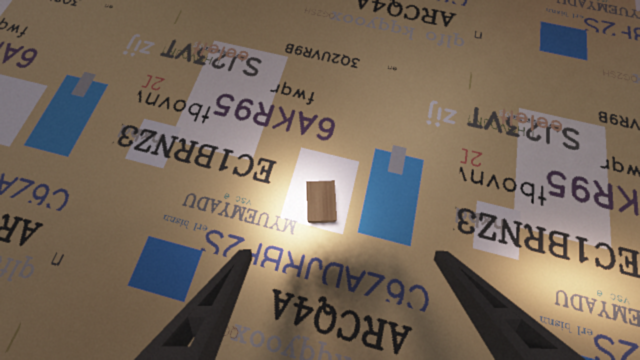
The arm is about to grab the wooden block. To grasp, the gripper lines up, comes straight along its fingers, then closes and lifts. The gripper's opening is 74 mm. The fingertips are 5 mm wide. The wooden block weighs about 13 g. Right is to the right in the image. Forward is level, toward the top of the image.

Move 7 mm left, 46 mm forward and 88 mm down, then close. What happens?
It's held firmly, and lifts cleanly.
